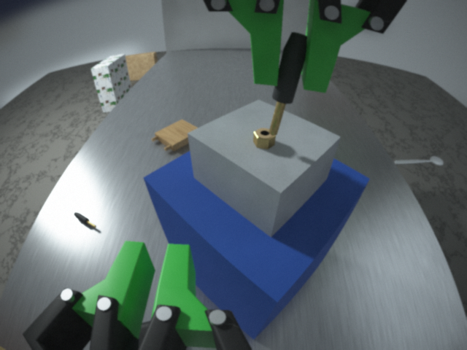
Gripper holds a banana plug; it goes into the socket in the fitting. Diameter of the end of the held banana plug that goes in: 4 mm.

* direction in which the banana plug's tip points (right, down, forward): [-0.13, 0.71, 0.69]
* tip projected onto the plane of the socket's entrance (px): (272, 136)
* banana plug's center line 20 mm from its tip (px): (283, 94)
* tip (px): (272, 133)
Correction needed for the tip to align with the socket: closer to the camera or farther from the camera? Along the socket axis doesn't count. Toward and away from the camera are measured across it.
farther
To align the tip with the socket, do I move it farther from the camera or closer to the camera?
farther
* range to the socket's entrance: 11.1 cm
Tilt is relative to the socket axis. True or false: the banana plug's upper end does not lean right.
false
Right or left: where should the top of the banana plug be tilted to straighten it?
left
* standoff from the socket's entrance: 1.4 mm
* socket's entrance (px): (264, 133)
